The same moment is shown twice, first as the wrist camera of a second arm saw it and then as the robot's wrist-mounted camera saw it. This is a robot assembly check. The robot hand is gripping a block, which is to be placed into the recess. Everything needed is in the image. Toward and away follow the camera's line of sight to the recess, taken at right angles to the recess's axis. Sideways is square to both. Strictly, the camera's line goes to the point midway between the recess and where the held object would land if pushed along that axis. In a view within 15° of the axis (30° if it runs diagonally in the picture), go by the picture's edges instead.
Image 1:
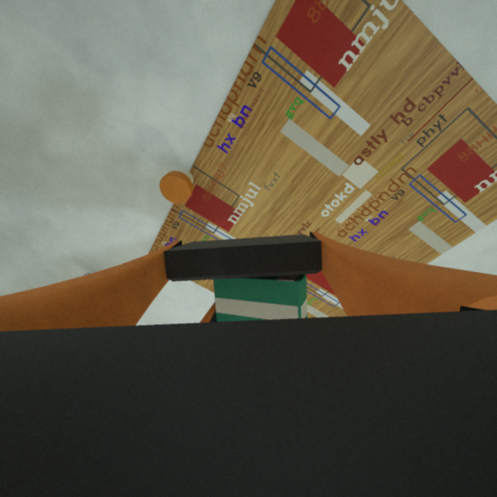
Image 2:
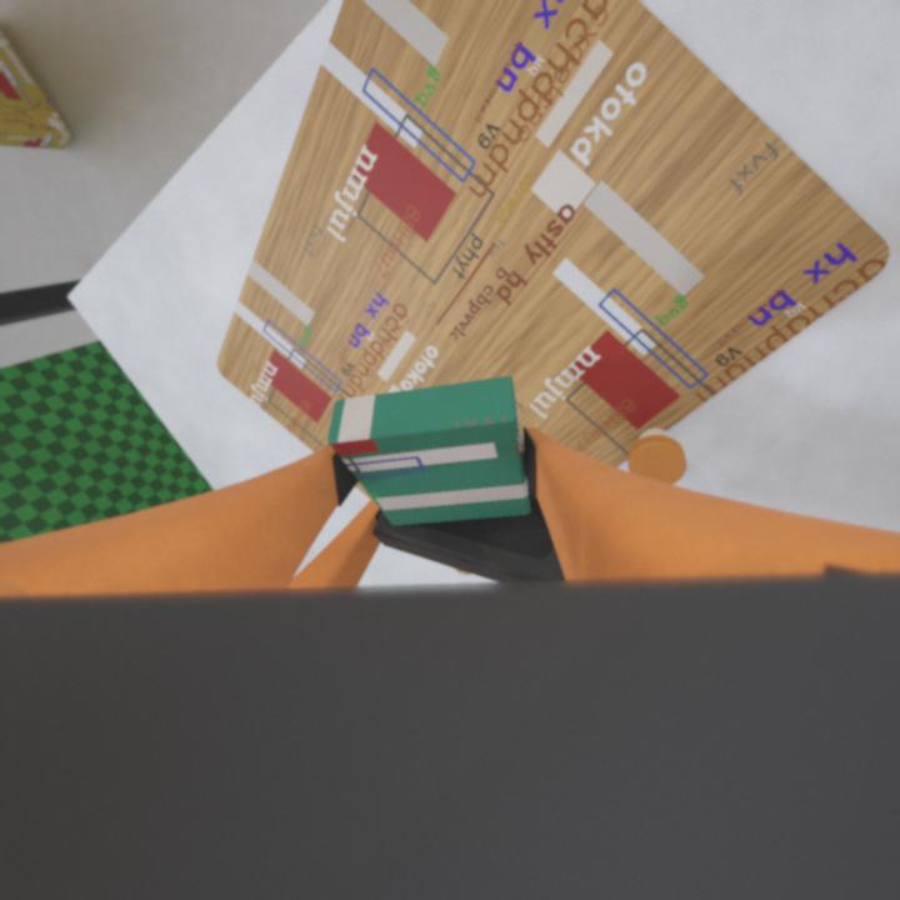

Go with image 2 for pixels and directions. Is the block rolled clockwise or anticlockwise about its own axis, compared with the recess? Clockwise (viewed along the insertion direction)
Anticlockwise
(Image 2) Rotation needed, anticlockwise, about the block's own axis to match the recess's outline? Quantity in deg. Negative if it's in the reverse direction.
-21
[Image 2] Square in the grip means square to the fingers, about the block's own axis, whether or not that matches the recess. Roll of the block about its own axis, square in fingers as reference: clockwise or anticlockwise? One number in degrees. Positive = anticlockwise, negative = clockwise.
-1
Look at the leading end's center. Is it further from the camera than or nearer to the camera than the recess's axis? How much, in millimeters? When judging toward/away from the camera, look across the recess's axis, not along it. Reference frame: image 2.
Further, 5.7 mm
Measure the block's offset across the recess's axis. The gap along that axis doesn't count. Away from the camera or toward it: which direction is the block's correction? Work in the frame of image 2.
Toward the camera.
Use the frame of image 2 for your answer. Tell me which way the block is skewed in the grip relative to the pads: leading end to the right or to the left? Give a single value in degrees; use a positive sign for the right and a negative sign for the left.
8
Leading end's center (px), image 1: (258, 274)
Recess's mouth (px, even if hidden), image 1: (244, 270)
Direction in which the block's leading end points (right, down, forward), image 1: [-0.05, -0.99, -0.14]
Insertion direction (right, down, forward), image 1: [-0.07, -0.99, -0.12]
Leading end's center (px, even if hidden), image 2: (459, 501)
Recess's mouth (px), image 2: (478, 511)
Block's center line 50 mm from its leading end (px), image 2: (425, 423)
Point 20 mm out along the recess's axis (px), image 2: (467, 486)
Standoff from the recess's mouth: 3.0 mm
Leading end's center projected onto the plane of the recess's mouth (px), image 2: (460, 504)
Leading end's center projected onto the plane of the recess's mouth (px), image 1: (257, 269)
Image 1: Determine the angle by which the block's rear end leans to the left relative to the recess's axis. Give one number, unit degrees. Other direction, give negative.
1
